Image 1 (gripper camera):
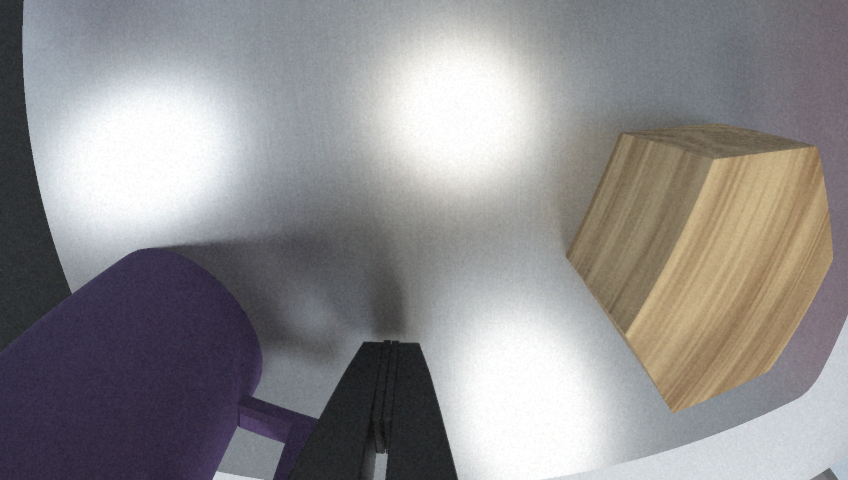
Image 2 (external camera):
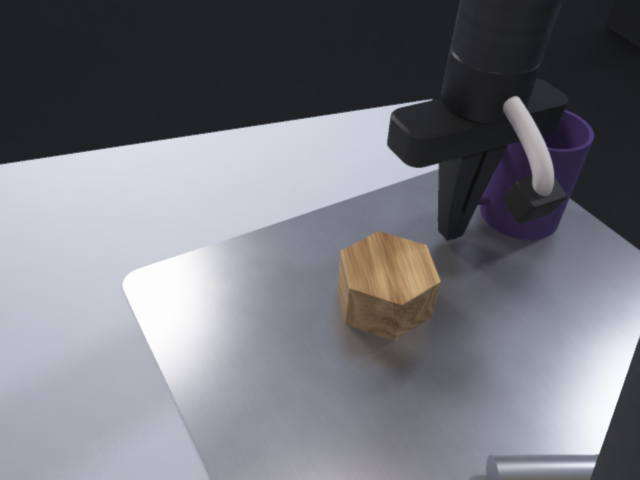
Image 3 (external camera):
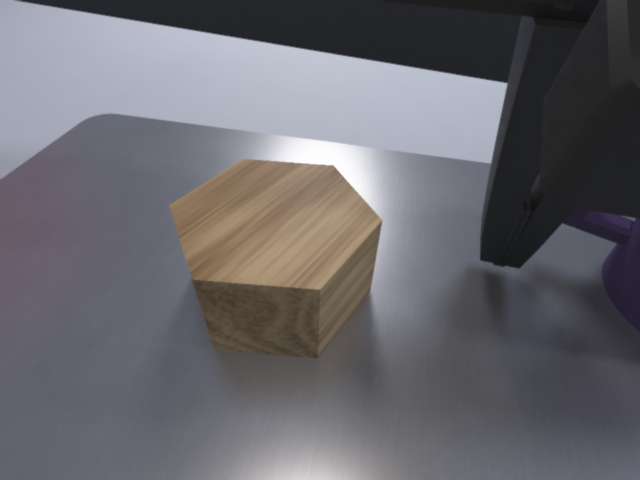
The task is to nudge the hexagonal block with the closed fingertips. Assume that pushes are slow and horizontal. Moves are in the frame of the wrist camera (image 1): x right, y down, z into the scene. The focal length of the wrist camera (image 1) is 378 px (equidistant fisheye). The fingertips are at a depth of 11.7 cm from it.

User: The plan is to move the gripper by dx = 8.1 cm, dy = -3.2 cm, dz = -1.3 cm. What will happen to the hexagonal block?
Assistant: It slides along with almost no turn.

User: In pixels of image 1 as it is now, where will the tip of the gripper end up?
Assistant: [649, 259]

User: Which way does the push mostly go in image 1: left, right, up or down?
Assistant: right

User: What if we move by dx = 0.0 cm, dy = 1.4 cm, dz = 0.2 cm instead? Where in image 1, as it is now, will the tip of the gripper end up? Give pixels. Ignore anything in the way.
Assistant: [393, 394]

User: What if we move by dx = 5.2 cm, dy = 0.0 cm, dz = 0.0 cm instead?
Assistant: [549, 353]
